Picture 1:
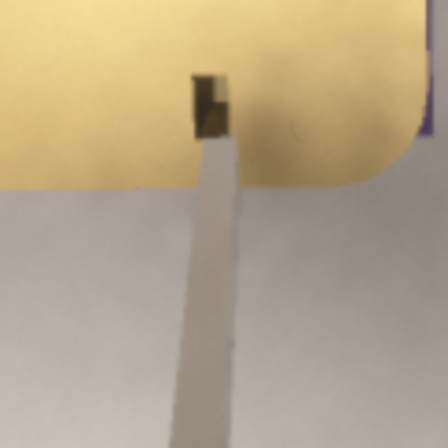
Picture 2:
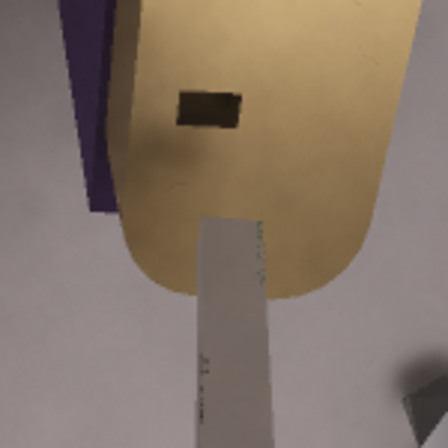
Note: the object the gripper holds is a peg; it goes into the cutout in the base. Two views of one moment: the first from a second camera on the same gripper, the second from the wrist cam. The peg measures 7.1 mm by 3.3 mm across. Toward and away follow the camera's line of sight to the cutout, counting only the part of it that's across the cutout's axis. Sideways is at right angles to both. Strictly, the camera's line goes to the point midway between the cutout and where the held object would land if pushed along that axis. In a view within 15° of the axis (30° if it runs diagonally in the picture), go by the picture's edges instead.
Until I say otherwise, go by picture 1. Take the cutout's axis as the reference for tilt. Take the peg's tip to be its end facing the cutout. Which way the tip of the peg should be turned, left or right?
It should be turned to the right.
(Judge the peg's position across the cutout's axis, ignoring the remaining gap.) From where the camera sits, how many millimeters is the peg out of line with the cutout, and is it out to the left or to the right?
4.3 mm, to the right
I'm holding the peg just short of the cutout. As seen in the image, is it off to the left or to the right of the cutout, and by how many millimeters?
To the right, 4.3 mm
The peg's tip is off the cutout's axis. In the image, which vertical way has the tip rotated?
Up
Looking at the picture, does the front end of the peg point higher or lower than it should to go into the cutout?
higher
